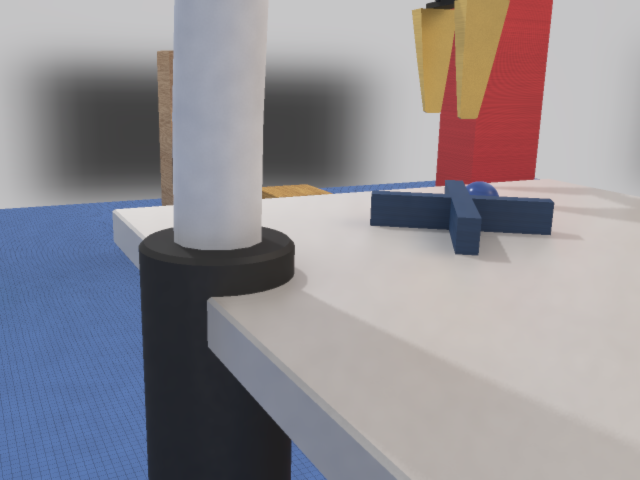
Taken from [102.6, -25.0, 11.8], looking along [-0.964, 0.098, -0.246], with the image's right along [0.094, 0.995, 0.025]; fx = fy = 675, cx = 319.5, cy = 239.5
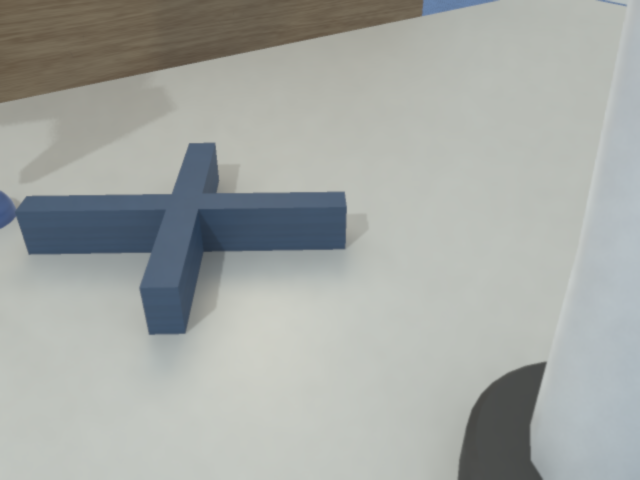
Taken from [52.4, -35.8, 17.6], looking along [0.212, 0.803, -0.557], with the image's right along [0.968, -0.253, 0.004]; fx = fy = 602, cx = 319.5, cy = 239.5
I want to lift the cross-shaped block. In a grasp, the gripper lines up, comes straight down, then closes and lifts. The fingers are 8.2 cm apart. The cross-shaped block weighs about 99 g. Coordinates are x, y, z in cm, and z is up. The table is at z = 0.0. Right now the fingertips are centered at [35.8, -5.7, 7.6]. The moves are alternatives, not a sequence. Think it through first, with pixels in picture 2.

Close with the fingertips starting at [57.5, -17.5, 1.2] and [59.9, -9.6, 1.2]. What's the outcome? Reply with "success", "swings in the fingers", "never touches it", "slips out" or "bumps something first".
Open fingertips: [325, 312] and [329, 210]
Their height above the table: 1.2 cm
Way in: clear.
The fingers overlap it by 1.3 cm from their tips.
Width at the pads: 1.7 cm
Once gripped, the pads press on it head-on.
Weight: about 99 g
Center of mass: [187, 222], 7.3 cm horizontally from the middle of where it's gripped
The pads can hold that.
Answer: success

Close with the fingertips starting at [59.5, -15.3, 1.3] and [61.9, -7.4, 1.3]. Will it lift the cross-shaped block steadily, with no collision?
Open fingertips: [356, 271] and [354, 184]
Their height above the table: 1.3 cm
Way in: clear.
The fingers overlap it by 1.2 cm from their tips.
Width at the pads: 1.5 cm
Once gripped, the pads press on it head-on.
Weight: about 99 g
Center of mass: [187, 222], 7.9 cm horizontally from the middle of where it's gripped
The pads can hold that.
Answer: Yes
